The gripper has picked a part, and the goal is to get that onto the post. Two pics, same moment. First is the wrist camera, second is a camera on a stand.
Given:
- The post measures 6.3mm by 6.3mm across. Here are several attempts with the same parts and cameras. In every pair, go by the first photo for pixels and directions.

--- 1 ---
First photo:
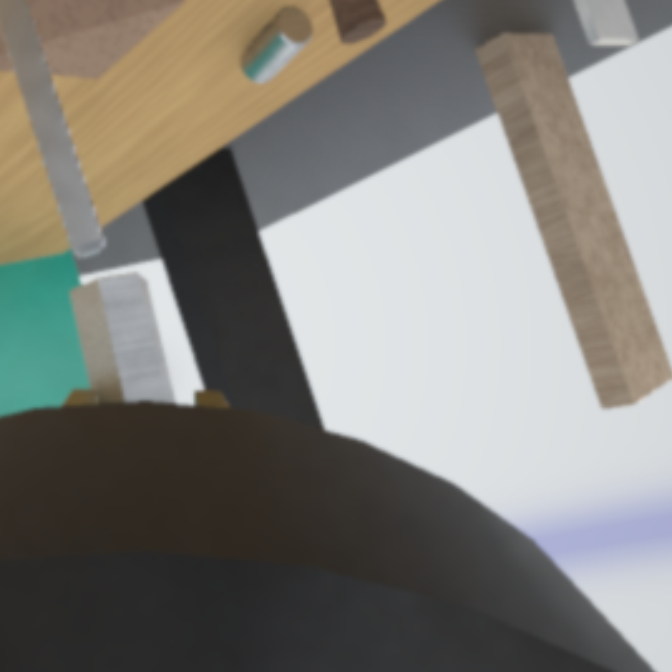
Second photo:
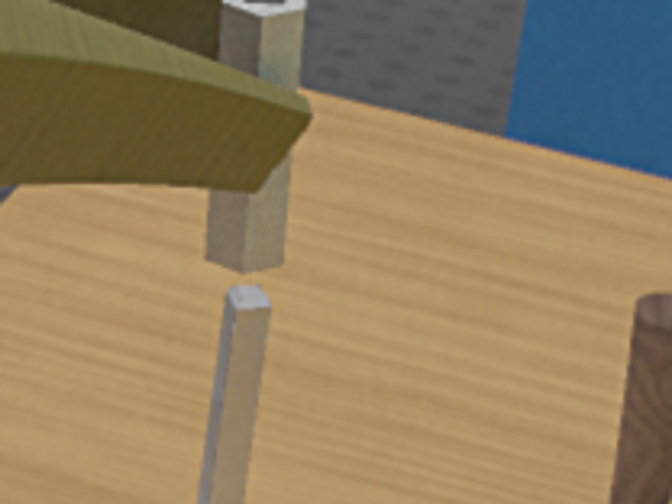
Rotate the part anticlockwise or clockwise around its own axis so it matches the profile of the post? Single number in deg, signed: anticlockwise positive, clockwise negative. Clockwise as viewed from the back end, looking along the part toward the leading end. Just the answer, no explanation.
19
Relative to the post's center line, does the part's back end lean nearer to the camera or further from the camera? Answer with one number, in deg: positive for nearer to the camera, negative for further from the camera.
5
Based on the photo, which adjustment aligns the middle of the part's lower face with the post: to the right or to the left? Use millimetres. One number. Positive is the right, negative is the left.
-1
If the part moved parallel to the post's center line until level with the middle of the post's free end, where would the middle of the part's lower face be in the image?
(97,249)
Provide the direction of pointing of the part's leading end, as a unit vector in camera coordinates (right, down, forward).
[-0.22, -0.97, 0.13]

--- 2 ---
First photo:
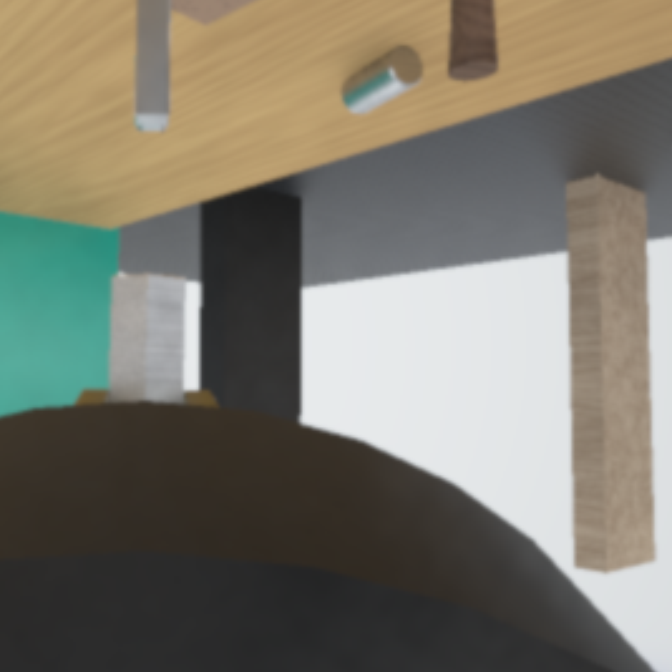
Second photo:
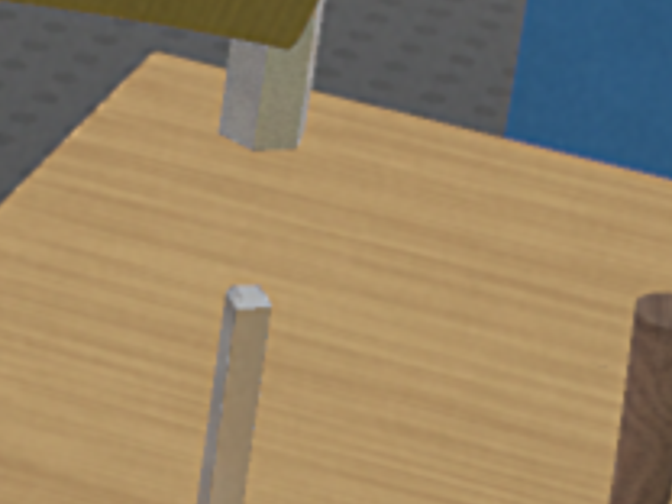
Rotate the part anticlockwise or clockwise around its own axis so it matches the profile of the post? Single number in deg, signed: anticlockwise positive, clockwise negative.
28
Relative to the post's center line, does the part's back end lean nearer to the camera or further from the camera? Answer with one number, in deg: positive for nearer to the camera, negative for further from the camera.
0
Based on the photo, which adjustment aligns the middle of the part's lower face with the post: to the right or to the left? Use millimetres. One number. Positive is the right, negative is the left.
0
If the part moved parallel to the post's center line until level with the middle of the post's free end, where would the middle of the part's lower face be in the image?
(152,124)
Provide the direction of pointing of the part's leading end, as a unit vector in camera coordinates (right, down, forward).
[0.02, -1.00, 0.06]

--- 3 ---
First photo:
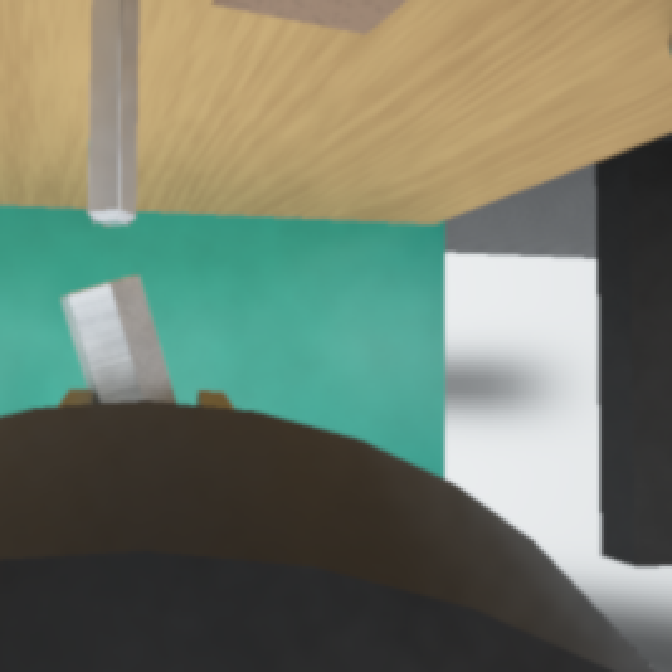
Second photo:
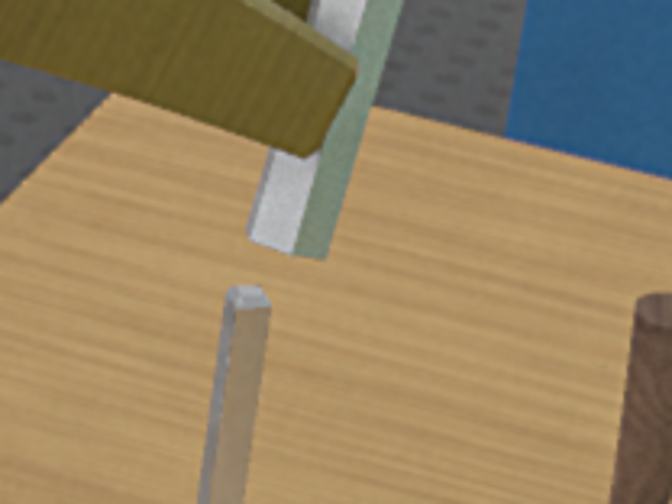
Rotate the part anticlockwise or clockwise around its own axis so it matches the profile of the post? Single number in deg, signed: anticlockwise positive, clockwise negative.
13
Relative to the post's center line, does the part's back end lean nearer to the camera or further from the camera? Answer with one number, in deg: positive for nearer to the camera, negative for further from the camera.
-6
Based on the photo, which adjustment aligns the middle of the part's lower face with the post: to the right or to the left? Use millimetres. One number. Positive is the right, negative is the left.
2
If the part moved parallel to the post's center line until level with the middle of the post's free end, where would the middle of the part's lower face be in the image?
(100,228)
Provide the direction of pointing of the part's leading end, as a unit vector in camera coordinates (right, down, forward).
[-0.28, -0.96, -0.07]

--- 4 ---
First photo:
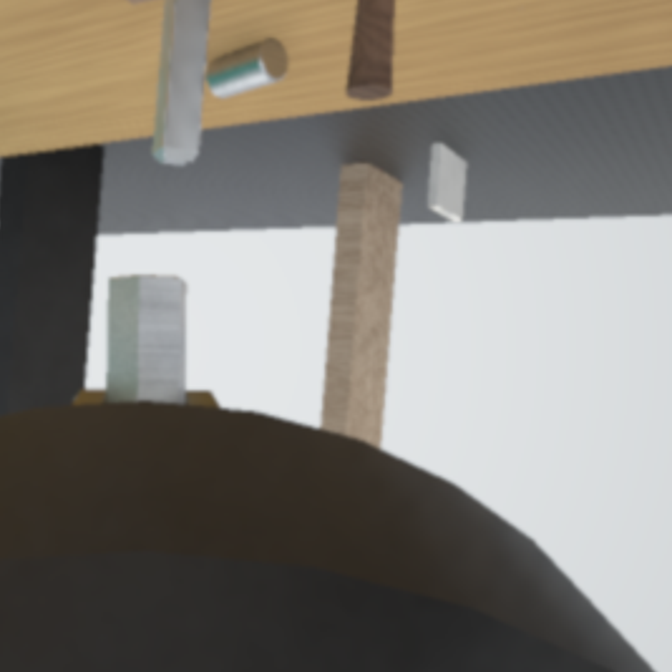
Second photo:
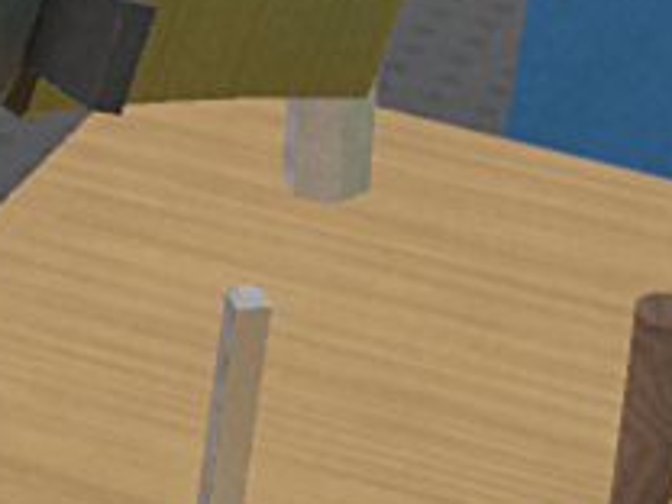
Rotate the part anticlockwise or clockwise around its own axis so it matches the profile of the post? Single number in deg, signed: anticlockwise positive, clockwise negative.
2
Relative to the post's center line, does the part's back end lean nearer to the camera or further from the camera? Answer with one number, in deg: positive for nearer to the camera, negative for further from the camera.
3
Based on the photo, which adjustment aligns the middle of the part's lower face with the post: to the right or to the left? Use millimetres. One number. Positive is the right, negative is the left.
3
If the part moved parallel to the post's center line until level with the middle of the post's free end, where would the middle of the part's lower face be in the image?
(156,173)
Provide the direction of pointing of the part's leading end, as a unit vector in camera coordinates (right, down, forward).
[0.02, -1.00, 0.05]

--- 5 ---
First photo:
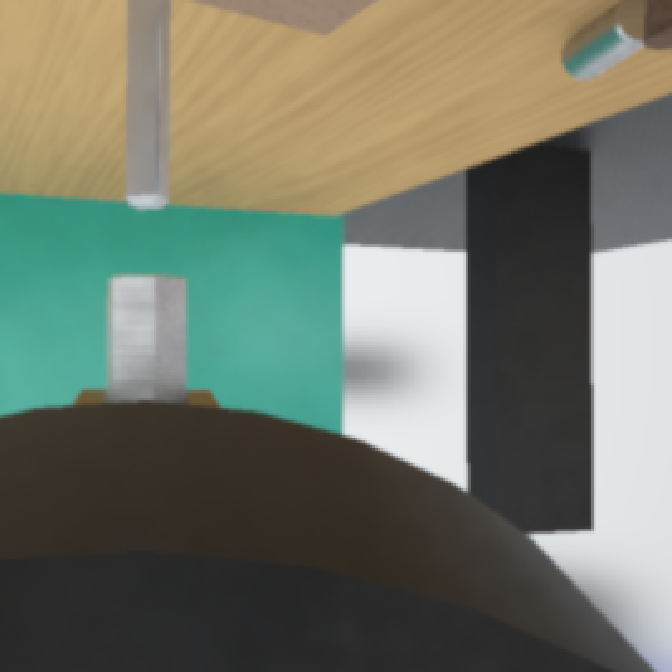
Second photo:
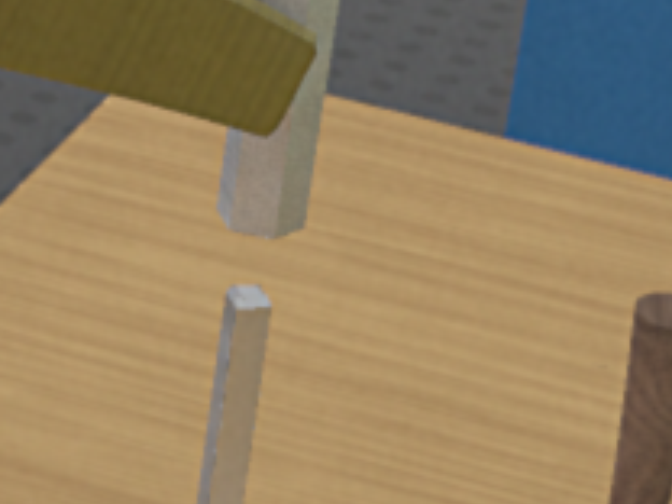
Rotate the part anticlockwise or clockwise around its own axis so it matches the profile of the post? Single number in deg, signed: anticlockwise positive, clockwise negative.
0
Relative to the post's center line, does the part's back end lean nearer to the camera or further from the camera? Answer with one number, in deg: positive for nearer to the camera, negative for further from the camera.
0
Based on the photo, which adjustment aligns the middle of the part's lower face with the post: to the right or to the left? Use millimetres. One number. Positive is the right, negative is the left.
0
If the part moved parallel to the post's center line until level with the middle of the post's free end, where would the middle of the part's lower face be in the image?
(147,207)
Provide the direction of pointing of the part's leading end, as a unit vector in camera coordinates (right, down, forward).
[0.01, -1.00, 0.03]

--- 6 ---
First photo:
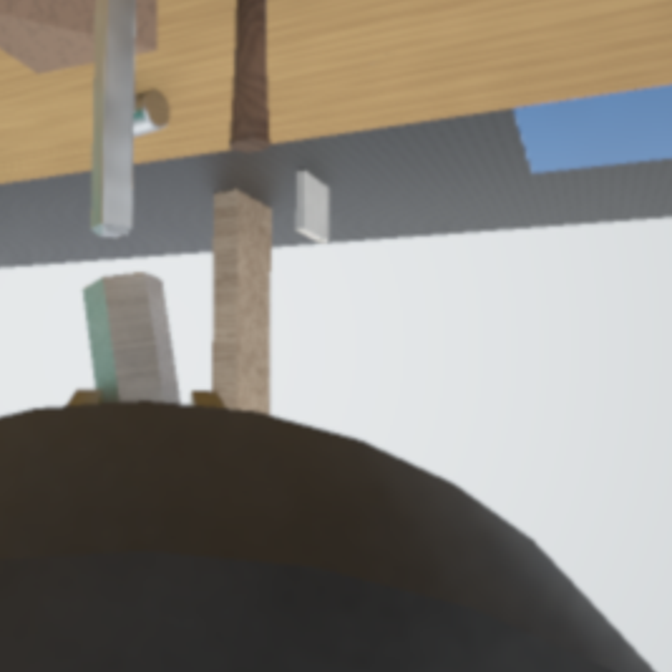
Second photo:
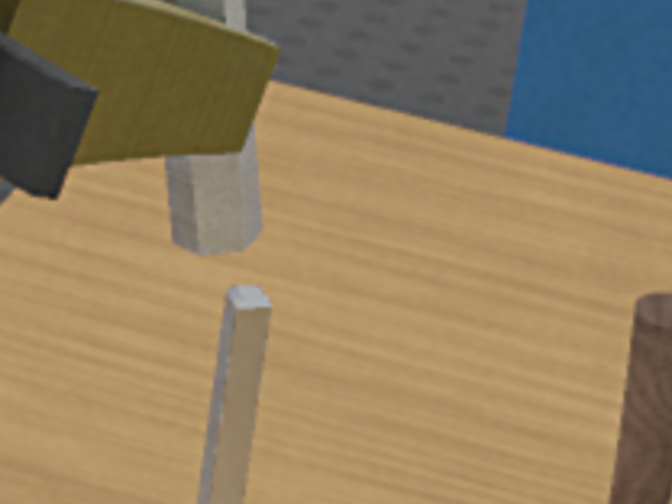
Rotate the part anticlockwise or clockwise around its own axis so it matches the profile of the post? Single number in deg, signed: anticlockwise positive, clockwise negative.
-20
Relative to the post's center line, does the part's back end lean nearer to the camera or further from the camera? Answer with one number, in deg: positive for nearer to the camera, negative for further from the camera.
8
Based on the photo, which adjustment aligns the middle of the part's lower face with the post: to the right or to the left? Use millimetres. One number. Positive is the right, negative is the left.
-2
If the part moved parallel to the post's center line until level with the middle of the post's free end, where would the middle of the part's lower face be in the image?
(123,228)
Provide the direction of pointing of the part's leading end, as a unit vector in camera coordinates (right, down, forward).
[-0.14, -0.97, 0.18]
